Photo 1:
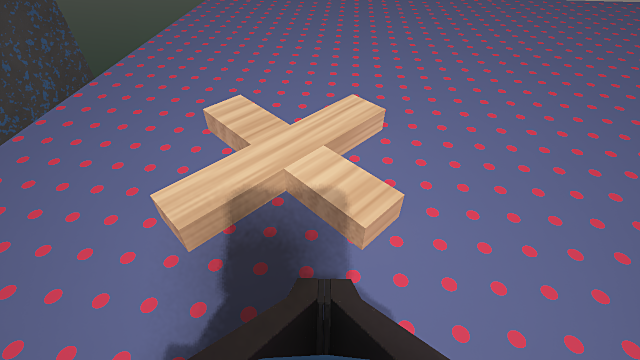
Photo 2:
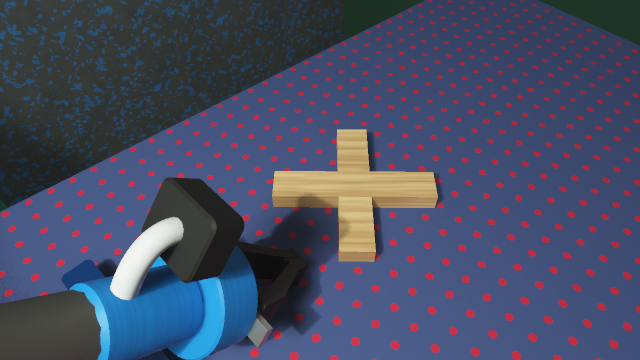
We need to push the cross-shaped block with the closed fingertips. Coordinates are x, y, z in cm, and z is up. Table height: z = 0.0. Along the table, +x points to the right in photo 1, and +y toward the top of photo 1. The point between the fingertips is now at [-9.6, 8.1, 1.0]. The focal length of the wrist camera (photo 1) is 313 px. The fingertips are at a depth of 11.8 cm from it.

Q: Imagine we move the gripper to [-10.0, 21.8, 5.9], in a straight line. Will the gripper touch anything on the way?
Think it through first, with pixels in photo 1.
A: Path of the gripper's tip: [323, 308] to [316, 42]
Height above the table: 1.0 cm to 5.9 cm
Nothing is in the way.
Answer: No
